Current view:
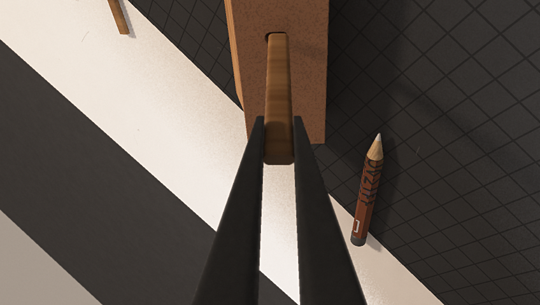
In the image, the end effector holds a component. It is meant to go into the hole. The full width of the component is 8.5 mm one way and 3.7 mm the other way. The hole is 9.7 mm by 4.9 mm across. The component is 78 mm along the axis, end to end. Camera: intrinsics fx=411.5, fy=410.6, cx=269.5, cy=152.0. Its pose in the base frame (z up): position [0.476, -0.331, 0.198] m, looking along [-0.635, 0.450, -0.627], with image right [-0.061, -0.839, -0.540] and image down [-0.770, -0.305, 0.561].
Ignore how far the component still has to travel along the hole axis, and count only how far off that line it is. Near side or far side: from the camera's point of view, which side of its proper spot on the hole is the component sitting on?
Near side
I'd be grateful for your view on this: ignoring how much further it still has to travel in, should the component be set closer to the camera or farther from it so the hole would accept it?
farther
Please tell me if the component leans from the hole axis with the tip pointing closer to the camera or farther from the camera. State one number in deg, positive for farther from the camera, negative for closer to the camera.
0
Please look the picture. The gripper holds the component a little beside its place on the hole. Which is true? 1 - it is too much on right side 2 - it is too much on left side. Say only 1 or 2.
1
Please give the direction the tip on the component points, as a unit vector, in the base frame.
[0.00, 0.53, -0.85]
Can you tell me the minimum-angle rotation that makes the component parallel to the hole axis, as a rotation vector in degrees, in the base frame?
[0, 0, 0]
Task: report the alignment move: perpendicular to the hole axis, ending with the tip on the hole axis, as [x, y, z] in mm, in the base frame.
[-0.7, 0.7, 0.5]
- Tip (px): (278, 37)
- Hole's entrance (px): (276, 37)
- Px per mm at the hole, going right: 2.4
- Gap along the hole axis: 1 mm
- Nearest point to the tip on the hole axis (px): (276, 39)
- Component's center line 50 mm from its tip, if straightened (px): (278, 103)
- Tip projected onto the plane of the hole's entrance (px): (278, 36)
